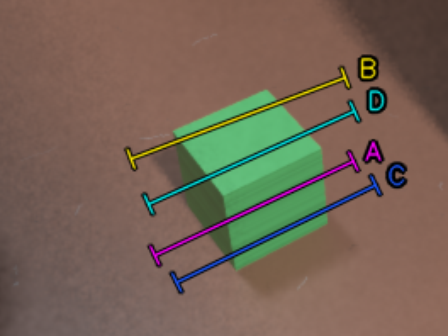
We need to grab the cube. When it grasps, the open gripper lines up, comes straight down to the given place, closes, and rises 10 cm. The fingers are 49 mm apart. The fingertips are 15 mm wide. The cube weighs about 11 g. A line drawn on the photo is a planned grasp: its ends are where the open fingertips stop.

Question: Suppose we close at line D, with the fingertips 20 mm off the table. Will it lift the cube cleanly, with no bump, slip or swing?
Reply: Yes.
